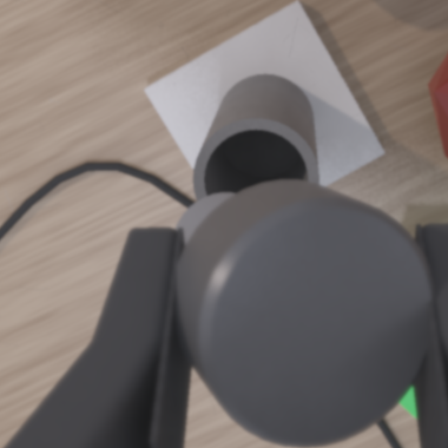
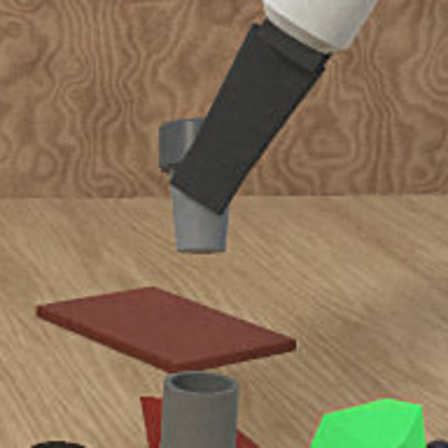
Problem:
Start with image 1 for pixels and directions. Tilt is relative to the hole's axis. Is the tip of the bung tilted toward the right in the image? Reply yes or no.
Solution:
no
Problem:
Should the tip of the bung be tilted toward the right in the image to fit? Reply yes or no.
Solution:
yes
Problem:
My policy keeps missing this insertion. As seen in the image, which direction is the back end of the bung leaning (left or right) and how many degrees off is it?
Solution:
Right, 18 degrees
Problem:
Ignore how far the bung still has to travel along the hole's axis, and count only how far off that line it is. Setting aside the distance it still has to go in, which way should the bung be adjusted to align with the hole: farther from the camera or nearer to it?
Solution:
Farther
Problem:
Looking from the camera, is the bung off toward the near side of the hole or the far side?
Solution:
Near side
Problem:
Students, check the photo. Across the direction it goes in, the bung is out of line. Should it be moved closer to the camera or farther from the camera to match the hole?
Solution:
Farther
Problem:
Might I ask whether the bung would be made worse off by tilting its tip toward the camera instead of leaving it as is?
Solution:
No
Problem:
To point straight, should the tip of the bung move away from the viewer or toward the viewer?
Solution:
toward
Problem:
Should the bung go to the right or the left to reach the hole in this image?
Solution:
The right
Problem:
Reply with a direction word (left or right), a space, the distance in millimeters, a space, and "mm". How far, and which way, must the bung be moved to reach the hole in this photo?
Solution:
right 3 mm
